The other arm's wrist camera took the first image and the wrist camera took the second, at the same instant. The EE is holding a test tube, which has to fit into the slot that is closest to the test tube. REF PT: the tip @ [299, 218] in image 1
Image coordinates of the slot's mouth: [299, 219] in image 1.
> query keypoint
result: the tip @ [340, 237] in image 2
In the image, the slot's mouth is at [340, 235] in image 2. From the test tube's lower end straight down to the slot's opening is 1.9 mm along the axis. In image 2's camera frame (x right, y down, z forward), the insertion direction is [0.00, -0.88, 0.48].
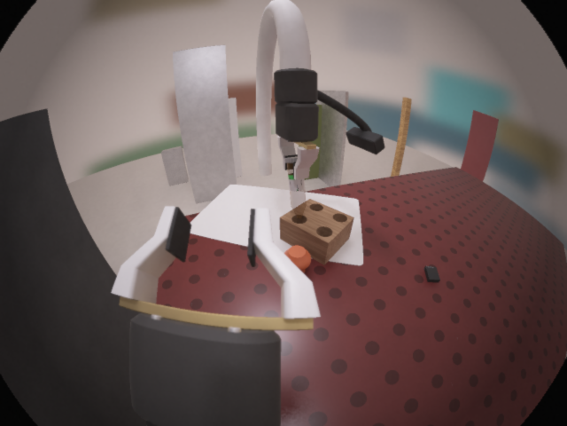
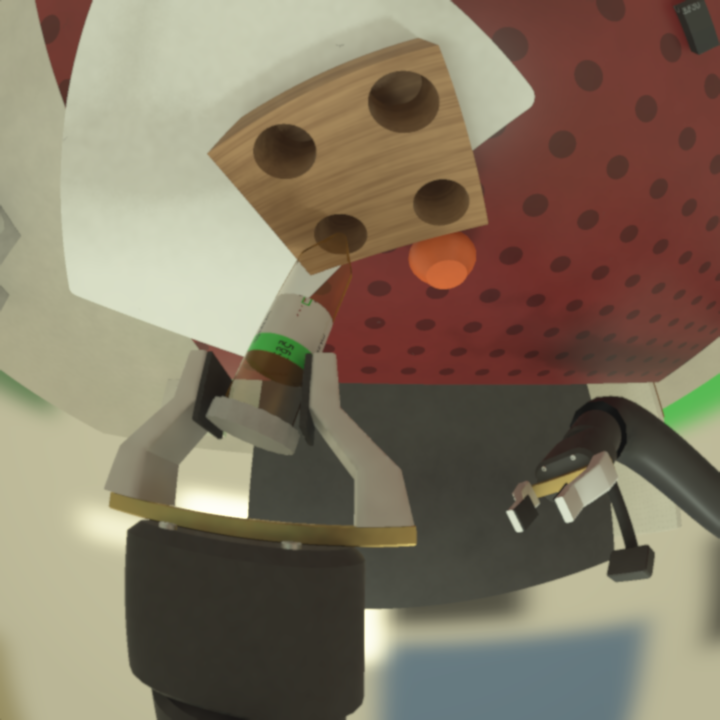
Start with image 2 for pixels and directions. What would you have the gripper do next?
Tilt the test tube's rear end 15.1° to the right, pivoting on its tip. Then push it straight in.
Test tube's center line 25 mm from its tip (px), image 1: [298, 204]
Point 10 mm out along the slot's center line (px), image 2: [339, 248]
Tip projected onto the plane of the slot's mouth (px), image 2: [340, 235]
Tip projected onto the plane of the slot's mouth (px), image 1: [299, 219]
